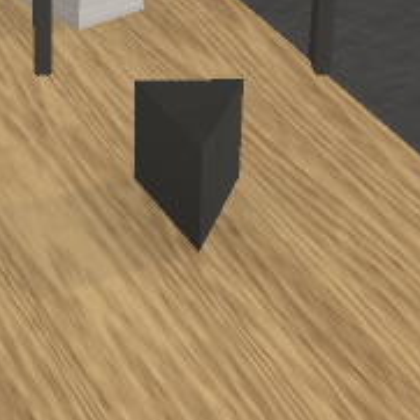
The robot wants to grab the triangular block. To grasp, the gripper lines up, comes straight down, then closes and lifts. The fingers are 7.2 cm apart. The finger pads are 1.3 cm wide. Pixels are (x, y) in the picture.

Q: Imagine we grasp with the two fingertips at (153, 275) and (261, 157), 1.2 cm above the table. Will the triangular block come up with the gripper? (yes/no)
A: no
